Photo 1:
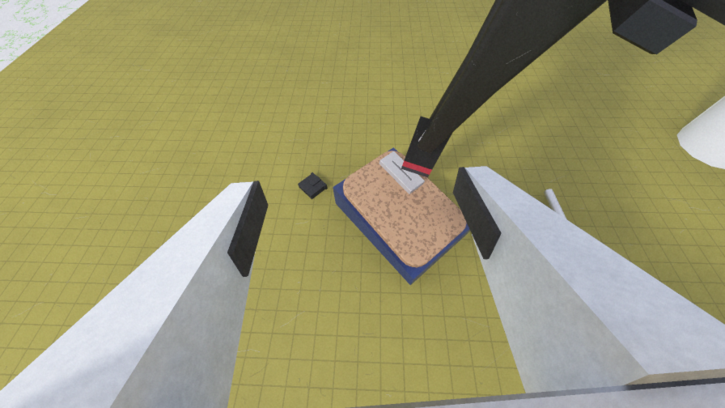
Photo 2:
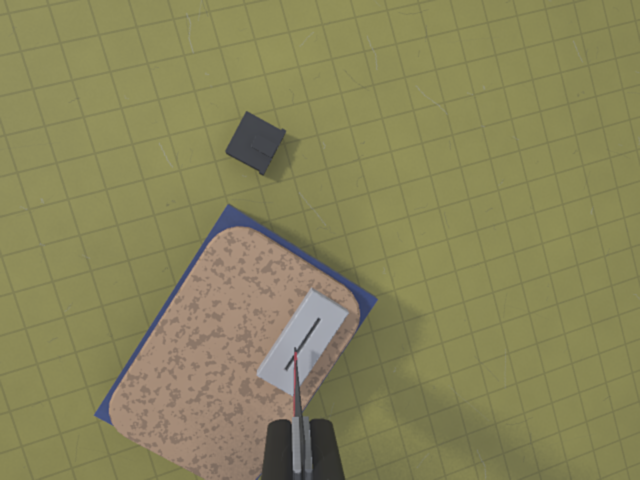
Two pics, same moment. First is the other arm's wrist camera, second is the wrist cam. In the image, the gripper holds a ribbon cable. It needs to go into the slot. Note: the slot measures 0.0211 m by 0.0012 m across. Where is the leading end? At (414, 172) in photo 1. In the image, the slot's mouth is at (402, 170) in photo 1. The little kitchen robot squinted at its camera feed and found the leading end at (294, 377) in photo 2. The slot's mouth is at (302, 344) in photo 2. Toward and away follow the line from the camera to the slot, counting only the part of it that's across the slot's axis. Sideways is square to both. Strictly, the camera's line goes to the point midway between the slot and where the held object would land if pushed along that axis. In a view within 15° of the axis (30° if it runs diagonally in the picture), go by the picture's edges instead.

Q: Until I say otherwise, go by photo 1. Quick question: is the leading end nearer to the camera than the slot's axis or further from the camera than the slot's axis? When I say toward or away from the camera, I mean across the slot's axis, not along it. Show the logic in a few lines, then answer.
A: Photo 1: leading end at (414, 172), slot at (402, 170)
Photo 2: leading end at (294, 377), slot at (302, 344)
Let g be the gap along the axis, d the offset away from photo 1's camera, and s the offset to the right in photo 1
s ≈ 9.2 mm
In photo 1 it looks 1.0 mm out along the axis: 0.58 g + 0.81 d - 0.03 s = 1.0
In photo 2 it looks -4.0 mm across the axis (right is positive): 0.98 d - 0.2 s = -4.0
Solving: g = 5.3 mm, d = -2.2 mm
Answer: nearer
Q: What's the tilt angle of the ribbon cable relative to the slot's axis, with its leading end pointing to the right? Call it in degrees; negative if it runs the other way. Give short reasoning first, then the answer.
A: Leading end at (414, 172)
20 mm back along its center line: (421, 156)
If it were straight, that would be at (421, 156)
The difference has a component of 0.5 px to the right
At about 1.51 px/mm, that's 0.5 / 1.51 = 0.3 mm
Its rear end leans asin(0.3 / 20) = 1° that way, so its leading end points to the left
Answer: -1
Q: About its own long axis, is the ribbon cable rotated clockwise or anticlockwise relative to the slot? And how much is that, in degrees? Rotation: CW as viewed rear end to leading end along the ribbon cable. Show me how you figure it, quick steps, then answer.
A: Across its leading end, its midline runs from (401, 168) to (427, 177)
Matched to the slot, that would run from (405, 163) to (424, 182)
So it's rolled about 32° anticlockwise
Answer: 32° anticlockwise
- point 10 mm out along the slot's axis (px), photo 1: (404, 162)
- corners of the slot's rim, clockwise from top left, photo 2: (318, 317), (321, 319), (287, 371), (284, 369)
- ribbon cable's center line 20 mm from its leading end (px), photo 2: (297, 409)
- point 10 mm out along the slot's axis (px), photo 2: (304, 356)
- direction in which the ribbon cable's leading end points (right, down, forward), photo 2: [-0.09, -0.14, 0.99]
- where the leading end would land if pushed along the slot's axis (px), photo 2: (294, 370)
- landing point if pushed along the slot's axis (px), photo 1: (412, 176)
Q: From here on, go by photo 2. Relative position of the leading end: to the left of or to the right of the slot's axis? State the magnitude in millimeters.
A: 3.7 mm left
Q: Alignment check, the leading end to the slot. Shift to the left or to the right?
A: right
